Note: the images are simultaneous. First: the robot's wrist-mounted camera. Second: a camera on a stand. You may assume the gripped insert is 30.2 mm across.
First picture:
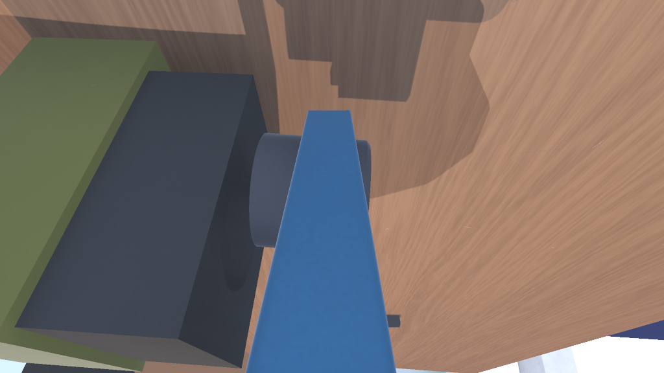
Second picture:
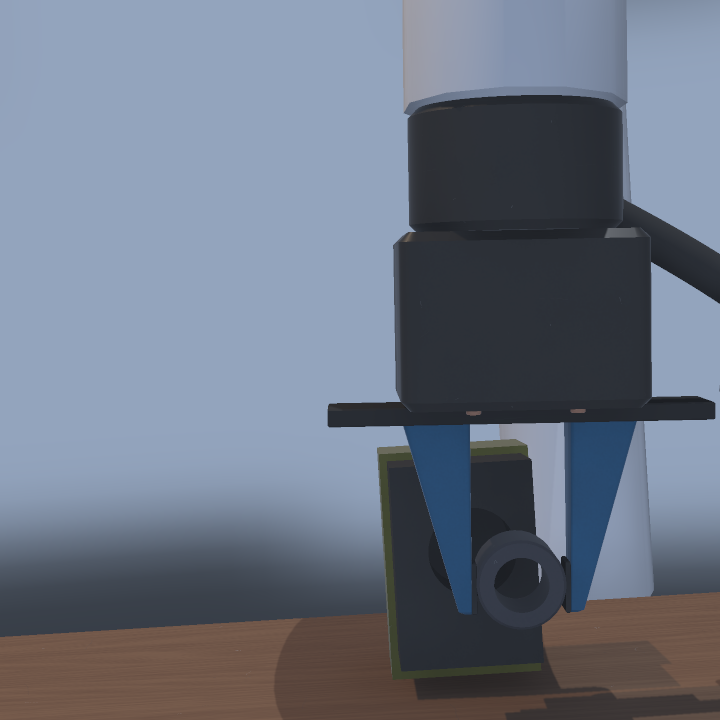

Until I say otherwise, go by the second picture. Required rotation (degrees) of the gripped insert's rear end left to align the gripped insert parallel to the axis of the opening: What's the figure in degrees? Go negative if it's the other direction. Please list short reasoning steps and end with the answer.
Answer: Leading end at (515, 572)
20 mm back along its center line: (520, 581)
If it were straight, that would be at (522, 581)
The difference has a component of 2.4 px left
At about 2.92 px/mm, that's 2.4 / 2.92 = 0.8 mm
Its rear end leans asin(0.8 / 20) = 2° that way, so its leading end points right
Final answer: -2
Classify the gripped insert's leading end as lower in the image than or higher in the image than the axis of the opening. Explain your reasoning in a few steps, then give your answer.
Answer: Leading end at (515, 572), opening at (472, 551)
Gap along the axis ≈ 7.7 mm
Pushed straight in, it lands at (512, 569)
Its miss has a component of 17.2 px toward the bottom of the picture
Scale that way ≈ 2.75 px/mm
Offset = 17.2 / 2.75 = 6.3 mm
Final answer: lower
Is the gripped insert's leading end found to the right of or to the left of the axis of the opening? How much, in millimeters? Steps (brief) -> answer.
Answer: Leading end at (515, 572), opening at (472, 551)
Gap along the axis ≈ 7.7 mm
Pushed straight in, it lands at (512, 569)
Its miss has a component of 40.4 px right
Scale that way ≈ 2.75 px/mm
Offset = 40.4 / 2.75 = 14.7 mm
Final answer: right, 14.7 mm
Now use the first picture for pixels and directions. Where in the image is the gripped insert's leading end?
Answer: (263, 189)
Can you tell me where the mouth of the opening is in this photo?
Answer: (242, 234)
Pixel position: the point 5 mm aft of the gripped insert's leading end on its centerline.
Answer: (282, 191)
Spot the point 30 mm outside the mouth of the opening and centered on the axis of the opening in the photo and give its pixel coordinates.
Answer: (344, 240)
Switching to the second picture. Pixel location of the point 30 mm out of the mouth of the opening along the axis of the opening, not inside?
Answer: (480, 564)
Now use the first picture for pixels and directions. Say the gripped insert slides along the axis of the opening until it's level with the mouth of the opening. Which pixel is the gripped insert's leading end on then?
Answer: (235, 188)
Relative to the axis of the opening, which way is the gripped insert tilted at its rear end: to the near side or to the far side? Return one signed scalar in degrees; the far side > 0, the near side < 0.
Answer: 2
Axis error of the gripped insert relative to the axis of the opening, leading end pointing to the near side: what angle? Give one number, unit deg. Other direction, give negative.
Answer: 2
